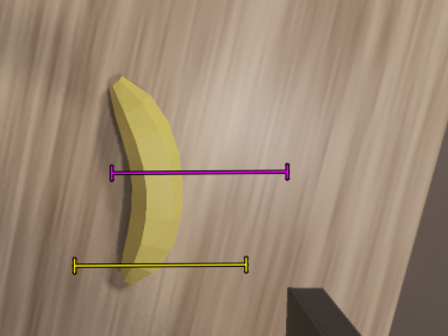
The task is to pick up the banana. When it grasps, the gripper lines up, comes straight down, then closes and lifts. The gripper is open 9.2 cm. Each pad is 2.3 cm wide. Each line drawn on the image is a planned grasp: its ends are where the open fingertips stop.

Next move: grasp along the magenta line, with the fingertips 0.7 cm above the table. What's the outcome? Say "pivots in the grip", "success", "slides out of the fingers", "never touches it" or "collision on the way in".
success
